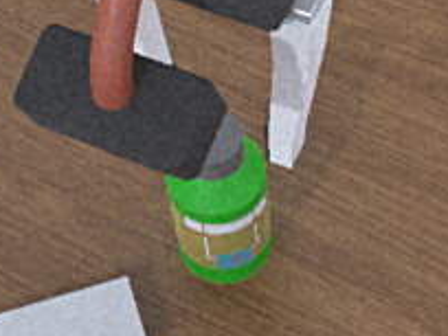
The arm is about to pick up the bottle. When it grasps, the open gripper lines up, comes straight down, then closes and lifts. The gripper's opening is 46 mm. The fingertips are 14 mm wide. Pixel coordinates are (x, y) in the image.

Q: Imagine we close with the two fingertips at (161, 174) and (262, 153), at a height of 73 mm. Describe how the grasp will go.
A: It's held firmly, and lifts cleanly.
